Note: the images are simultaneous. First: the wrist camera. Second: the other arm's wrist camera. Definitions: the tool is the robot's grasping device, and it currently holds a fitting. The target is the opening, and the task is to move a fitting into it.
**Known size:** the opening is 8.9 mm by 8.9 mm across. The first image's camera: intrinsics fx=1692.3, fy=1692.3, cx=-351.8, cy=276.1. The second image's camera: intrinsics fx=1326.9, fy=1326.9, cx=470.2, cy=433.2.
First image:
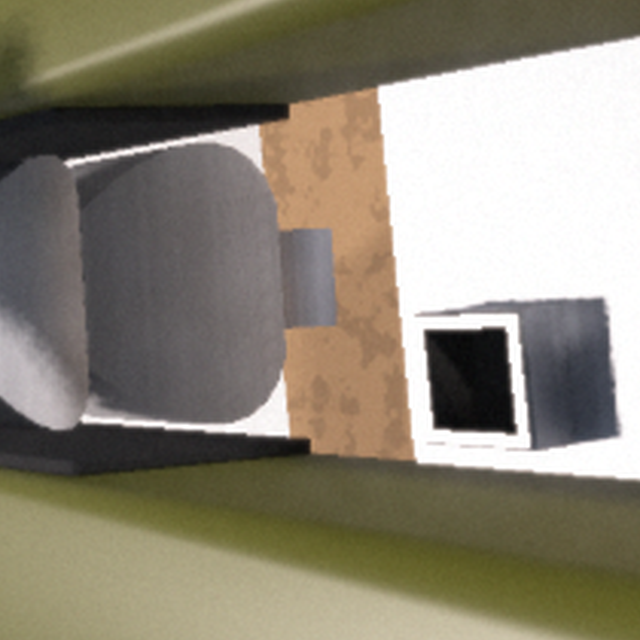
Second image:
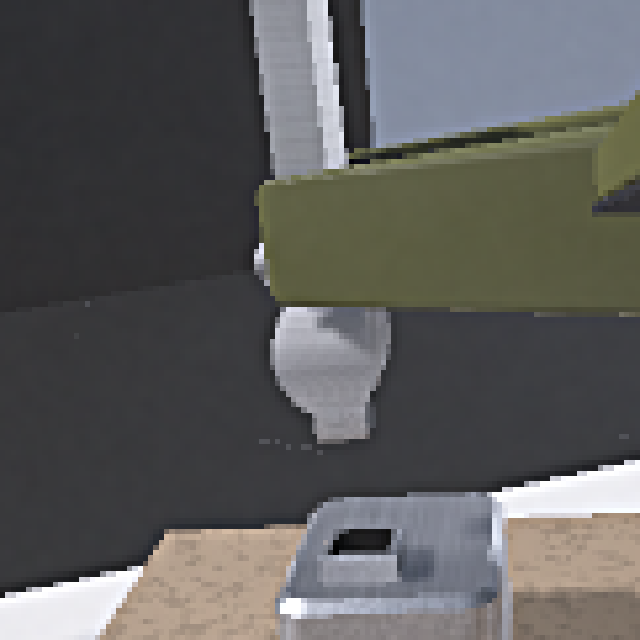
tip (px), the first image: (302, 278)
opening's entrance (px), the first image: (468, 380)
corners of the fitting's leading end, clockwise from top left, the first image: (267, 233), (332, 227), (339, 325), (273, 326)
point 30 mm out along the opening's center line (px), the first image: (174, 422)
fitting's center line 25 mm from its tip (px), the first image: (37, 293)
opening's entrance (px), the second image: (362, 541)
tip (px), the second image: (346, 433)
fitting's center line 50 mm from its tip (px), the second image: (303, 104)
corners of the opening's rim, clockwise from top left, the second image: (337, 530), (394, 528), (388, 552), (329, 554)
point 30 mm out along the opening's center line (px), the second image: (343, 350)
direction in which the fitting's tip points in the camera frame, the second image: [0.10, 0.95, 0.28]
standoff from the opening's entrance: 14 mm
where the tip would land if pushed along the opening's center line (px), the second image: (354, 516)
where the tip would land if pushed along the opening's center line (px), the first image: (433, 263)
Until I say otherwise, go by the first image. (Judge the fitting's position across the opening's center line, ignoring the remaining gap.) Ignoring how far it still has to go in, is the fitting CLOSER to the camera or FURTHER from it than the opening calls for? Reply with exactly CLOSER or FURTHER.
FURTHER
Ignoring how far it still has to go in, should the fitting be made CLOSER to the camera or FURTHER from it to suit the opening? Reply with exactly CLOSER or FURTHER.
CLOSER
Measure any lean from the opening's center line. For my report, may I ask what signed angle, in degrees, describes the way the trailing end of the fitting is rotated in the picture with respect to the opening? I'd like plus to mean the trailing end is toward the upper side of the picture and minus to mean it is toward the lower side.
+3°
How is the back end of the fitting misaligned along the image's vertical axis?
Tilted up
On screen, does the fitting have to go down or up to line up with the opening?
Down
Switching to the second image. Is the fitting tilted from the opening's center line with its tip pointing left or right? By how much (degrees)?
right, 2°
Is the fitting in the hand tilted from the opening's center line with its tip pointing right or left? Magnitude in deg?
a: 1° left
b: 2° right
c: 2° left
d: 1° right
b
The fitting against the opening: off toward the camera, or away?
away
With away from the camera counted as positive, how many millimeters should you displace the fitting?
-10 mm
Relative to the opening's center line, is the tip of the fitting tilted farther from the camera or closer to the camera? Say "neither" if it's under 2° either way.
closer
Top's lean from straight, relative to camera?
3° away from the camera.
